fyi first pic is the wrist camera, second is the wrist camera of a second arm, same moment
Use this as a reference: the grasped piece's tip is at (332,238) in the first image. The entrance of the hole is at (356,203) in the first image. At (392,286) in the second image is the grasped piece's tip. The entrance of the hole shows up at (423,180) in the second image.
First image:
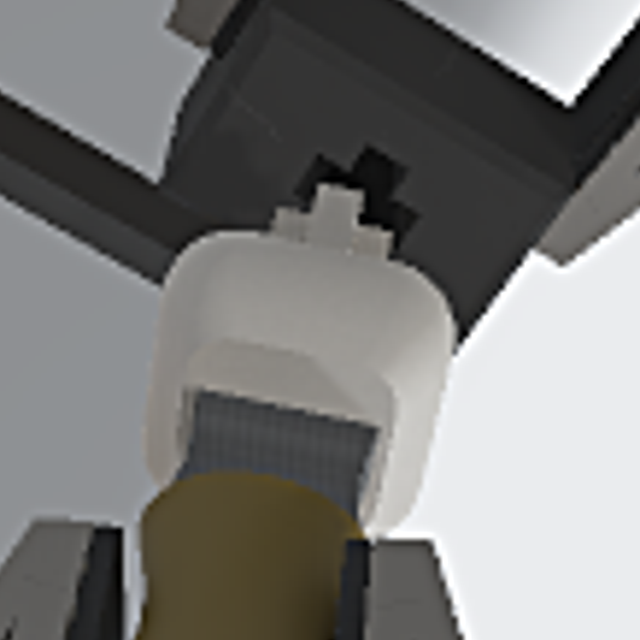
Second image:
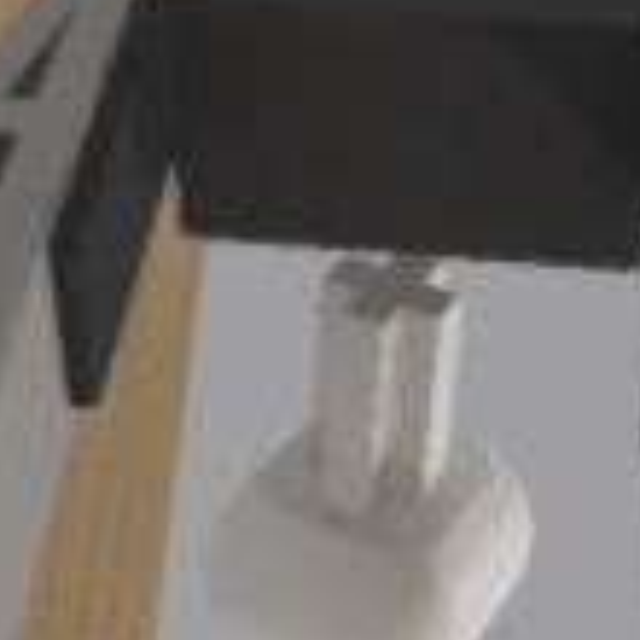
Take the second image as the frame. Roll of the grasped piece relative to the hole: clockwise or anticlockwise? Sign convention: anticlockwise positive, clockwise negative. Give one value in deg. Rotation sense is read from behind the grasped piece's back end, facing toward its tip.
21
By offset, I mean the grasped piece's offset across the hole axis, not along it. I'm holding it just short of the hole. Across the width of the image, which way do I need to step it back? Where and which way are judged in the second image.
To the right.
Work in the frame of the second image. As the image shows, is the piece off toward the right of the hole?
No
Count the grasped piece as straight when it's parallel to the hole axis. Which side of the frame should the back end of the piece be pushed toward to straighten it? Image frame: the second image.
Right
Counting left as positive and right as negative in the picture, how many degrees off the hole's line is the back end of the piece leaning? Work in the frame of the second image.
3°
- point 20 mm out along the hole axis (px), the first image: (344,308)
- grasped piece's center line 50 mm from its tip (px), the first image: (257,544)
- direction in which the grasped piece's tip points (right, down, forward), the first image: [0.10, -0.61, 0.79]
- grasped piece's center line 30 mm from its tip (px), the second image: (366,571)
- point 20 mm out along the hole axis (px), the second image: (417,389)
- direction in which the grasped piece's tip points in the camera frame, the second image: [0.11, -0.86, -0.50]
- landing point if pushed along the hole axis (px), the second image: (394,180)
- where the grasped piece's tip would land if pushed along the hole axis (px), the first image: (338,189)
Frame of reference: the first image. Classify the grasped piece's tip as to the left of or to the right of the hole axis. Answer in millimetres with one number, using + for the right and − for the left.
-1.9
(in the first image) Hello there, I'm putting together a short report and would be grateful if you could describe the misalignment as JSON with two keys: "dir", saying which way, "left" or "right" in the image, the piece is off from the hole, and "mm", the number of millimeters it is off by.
{"dir": "left", "mm": 1.9}
